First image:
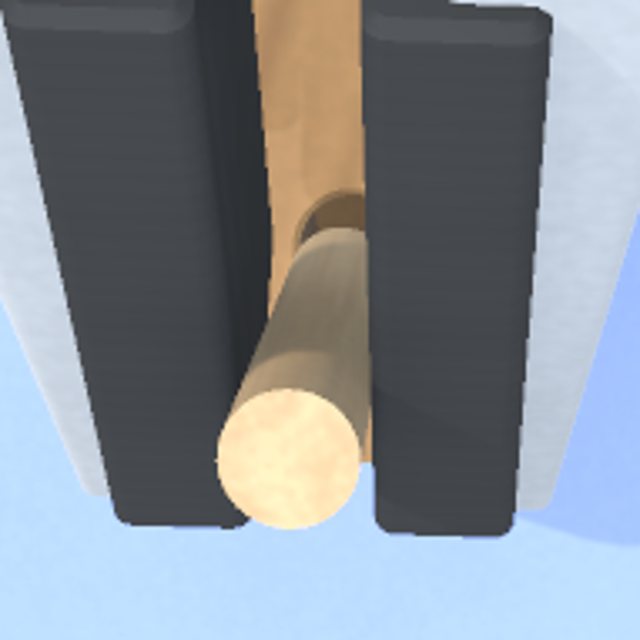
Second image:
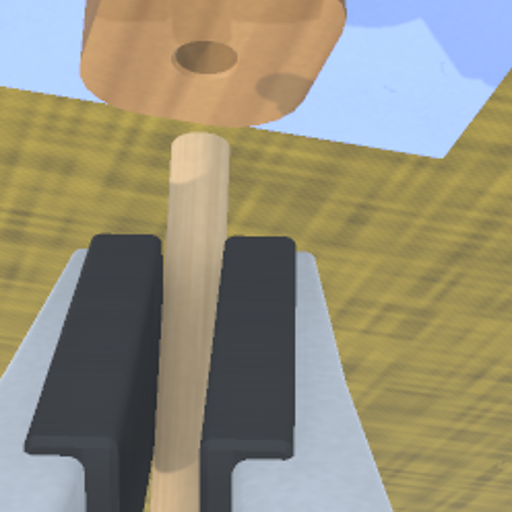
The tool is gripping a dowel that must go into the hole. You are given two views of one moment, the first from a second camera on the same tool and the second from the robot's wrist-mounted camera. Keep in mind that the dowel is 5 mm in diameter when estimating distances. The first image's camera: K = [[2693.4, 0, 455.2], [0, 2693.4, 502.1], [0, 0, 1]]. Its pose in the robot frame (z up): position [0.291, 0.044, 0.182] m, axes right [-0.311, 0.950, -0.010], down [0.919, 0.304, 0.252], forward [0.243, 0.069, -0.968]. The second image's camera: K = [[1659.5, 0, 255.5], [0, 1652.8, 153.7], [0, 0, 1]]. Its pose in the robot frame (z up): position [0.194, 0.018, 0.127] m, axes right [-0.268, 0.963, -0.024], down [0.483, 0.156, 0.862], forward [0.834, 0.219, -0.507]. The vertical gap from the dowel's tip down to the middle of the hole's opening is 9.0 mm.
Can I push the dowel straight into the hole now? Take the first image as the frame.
Yes. It's lined up and straight, so guide it straight in.
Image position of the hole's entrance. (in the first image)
(353, 249)
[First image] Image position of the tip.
(341, 279)
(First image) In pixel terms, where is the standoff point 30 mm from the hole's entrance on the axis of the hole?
(318, 368)
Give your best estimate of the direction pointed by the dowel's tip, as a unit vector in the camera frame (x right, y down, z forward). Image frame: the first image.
[0.01, -0.25, 0.97]
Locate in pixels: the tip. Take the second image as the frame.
(200, 147)
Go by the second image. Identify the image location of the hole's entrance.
(206, 60)
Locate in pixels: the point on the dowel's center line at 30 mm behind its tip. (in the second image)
(185, 480)
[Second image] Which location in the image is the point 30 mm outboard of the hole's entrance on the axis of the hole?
(191, 372)
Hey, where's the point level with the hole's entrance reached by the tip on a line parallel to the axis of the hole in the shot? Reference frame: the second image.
(205, 60)
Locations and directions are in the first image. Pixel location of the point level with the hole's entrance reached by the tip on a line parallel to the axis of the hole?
(350, 249)
